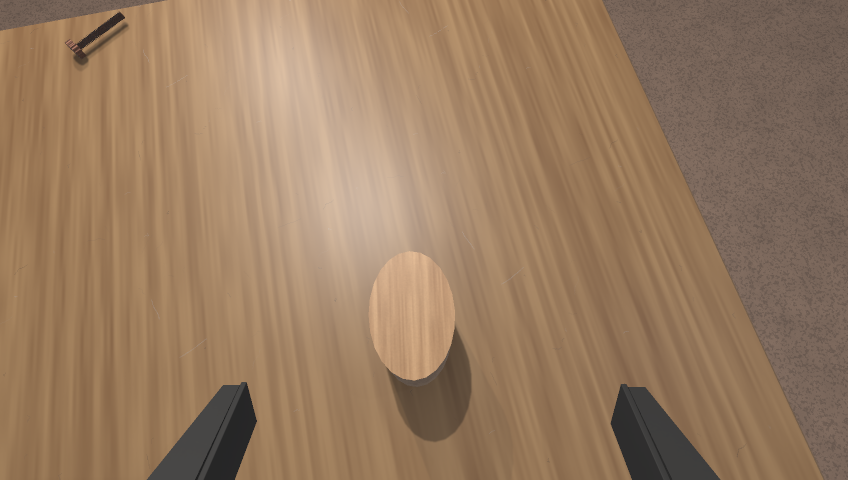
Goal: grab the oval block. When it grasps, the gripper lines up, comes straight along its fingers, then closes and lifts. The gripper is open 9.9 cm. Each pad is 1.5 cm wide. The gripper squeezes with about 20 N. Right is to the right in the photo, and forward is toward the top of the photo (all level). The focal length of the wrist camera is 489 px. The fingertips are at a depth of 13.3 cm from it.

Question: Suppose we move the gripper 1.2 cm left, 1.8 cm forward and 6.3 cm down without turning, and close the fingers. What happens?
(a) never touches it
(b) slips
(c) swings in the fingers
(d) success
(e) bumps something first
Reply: b

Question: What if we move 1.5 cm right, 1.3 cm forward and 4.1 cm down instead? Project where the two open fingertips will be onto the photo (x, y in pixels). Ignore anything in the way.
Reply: (336, 368) and (612, 369)

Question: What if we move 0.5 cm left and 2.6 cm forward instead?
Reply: (246, 309) and (586, 310)
